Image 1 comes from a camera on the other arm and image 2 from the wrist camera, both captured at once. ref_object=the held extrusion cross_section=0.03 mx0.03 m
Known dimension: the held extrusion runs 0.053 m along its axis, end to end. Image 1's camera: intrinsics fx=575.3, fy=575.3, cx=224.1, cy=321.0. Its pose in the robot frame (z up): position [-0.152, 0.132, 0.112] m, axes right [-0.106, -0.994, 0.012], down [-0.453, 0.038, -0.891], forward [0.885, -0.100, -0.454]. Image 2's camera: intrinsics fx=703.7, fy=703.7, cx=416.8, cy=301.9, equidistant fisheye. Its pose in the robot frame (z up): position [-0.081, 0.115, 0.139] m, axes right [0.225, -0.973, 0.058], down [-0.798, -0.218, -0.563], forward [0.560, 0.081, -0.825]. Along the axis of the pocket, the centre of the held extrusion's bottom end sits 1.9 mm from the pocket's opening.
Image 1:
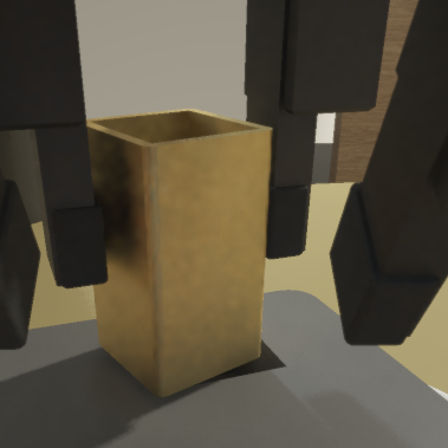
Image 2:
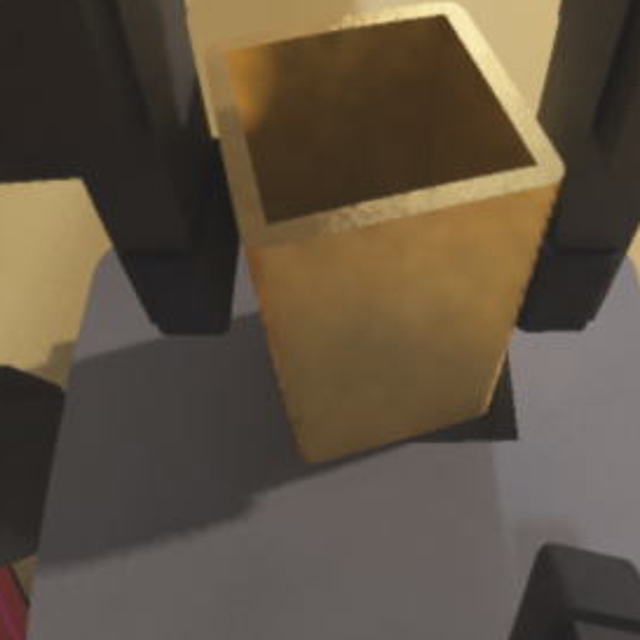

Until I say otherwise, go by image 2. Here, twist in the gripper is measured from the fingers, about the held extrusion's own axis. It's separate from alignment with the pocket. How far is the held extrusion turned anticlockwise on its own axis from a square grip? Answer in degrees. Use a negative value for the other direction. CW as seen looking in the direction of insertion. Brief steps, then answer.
Across its lower end, its midline runs from (280, 380) to (458, 332)
Square in the fingers, that would run from (277, 356) to (464, 355)
So it's rolled about 16° anticlockwise
Answer: 16
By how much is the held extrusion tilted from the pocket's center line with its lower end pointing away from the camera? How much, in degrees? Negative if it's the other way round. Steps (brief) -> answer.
If it were straight, the held extrusion would be seen about 30° from end-on
It's seen about 28° from end-on
Its upper end leans 30 - 28 = 2° nearer to the camera, so its lower end points further from the camera
Answer: 2
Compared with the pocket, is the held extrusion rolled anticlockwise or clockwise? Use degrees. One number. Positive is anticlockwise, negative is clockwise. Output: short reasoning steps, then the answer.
Across its lower end, its midline runs from (280, 380) to (458, 332)
Matched to the pocket, that would run from (277, 356) to (464, 355)
So it's rolled about 16° anticlockwise
Answer: 16
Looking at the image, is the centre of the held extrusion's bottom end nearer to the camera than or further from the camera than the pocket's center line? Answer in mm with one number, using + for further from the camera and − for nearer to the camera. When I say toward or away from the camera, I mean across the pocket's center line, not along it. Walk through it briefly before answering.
Image 2: lower end at (371, 356), pocket at (414, 355)
Image 1: lower end at (178, 348), pocket at (204, 347)
Let g be the gap along the axis, d the offset away from image 2's camera, and s the offset to the right in image 2
s ≈ -7.0 mm
In image 2 it looks -0.9 mm out along the axis: 0.5 g + 0.86 d + 0.05 s = -0.9
In image 1 it looks -0.1 mm out along the axis: 0.87 g + 0.48 d + 0.13 s = -0.1
Solving: g = 1.9 mm, d = -1.7 mm
Answer: -1.7
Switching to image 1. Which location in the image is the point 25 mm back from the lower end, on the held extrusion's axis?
(176, 254)
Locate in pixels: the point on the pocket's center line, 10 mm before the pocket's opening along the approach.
(203, 312)
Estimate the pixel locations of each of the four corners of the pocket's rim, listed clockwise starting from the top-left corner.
(129, 330), (237, 312), (286, 366), (161, 392)
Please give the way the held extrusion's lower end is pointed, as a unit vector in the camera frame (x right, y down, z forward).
[-0.02, 0.87, 0.49]
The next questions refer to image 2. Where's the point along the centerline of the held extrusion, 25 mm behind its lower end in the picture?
(369, 266)
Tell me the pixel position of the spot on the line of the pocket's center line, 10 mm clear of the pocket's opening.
(418, 322)
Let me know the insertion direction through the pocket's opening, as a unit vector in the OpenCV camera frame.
[-0.06, 0.56, 0.82]
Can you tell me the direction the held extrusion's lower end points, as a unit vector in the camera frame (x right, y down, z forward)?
[-0.05, 0.53, 0.85]
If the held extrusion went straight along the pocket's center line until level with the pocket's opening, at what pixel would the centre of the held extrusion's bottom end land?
(371, 361)
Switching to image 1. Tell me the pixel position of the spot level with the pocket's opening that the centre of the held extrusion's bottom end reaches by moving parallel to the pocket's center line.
(178, 354)
